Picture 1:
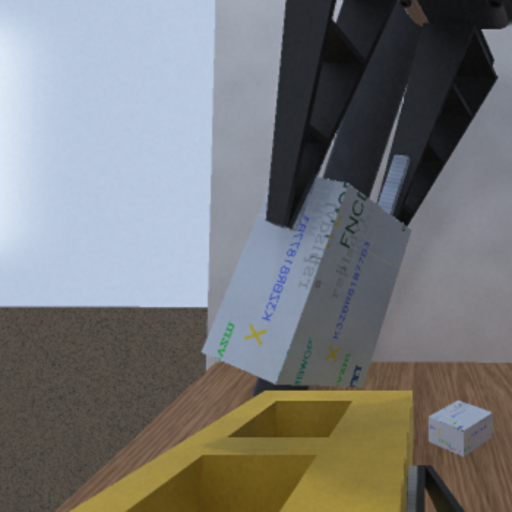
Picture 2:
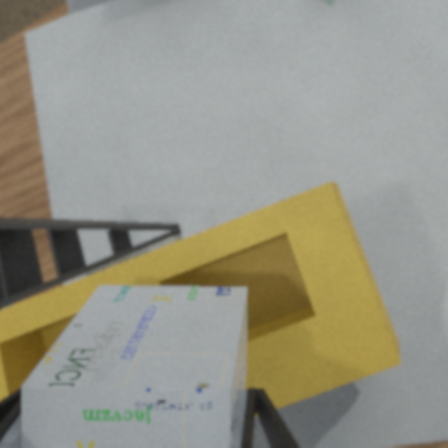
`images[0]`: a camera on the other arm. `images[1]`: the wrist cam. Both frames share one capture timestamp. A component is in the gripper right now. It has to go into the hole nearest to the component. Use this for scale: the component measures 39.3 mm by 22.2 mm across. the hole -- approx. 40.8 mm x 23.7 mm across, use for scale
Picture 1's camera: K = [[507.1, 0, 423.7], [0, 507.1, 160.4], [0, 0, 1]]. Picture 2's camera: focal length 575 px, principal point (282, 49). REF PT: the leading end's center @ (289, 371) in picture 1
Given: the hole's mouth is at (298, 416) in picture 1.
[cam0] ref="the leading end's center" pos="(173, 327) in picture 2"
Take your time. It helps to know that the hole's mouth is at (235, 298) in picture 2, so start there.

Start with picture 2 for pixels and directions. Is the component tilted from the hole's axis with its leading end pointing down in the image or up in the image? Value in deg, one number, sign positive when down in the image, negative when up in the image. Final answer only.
-14.2
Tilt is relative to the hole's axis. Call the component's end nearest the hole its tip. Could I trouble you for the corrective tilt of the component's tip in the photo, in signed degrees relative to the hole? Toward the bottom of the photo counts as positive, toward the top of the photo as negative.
+14.2°
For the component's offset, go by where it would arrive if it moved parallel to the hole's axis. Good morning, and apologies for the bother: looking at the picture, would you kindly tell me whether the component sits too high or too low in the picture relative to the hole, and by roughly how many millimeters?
Too low, by 5 mm
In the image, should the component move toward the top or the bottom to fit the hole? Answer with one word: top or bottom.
top
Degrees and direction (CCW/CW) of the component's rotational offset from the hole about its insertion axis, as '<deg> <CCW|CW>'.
22.3 CW
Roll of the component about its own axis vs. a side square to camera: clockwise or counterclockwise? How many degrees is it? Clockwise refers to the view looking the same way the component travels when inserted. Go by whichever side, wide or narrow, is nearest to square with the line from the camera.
counterclockwise, 21.2°
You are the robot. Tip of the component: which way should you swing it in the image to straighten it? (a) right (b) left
a
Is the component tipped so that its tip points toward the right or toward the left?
Its tip points toward the left.
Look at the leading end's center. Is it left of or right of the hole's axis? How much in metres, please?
left, 0.013 m
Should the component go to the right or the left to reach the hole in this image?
The right
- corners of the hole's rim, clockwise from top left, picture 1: (226, 437), (276, 401), (352, 401), (328, 437)
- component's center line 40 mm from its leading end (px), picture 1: (343, 220)
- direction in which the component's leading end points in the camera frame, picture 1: [-0.29, 0.91, -0.30]
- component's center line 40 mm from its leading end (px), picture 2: (133, 428)
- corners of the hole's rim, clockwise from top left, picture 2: (158, 281), (286, 232), (316, 316), (182, 365)
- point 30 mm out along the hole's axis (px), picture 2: (203, 321)
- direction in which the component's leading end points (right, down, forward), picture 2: [0.01, -0.01, 1.00]
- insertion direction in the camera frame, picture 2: [0.17, 0.23, 0.96]
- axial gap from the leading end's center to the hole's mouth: 0.013 m
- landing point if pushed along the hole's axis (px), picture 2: (189, 317)
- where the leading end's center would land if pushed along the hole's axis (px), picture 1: (285, 430)
